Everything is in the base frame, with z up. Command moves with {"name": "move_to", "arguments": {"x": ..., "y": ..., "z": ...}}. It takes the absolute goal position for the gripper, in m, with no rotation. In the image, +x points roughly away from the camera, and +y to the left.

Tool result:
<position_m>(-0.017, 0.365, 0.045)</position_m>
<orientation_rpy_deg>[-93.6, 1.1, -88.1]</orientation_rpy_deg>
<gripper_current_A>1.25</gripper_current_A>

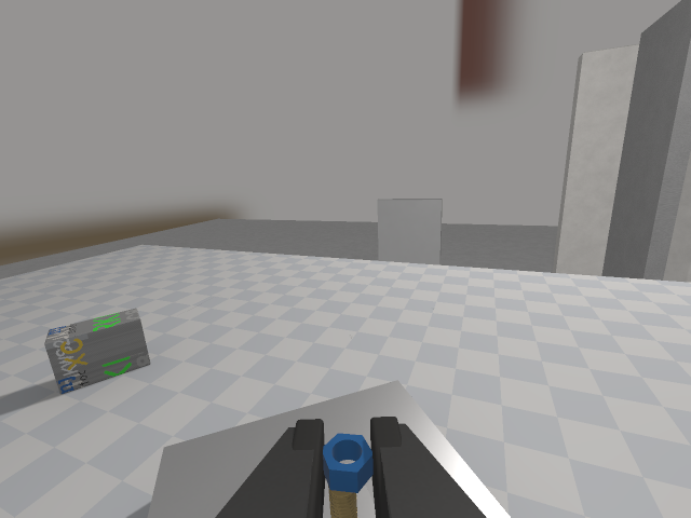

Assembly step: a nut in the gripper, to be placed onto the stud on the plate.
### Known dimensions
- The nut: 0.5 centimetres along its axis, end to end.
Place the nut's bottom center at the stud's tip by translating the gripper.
{"name": "move_to", "arguments": {"x": -0.017, "y": 0.366, "z": 0.042}}

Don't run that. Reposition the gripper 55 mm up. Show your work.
Now at (-0.017, 0.365, 0.045)
Move by (0.000, 0.000, 0.055)
x: -0.017 + 0.000 = -0.017
y: 0.365 + 0.000 = 0.365
z: 0.045 + 0.055 = 0.100
Answer: {"name": "move_to", "arguments": {"x": -0.017, "y": 0.365, "z": 0.100}}
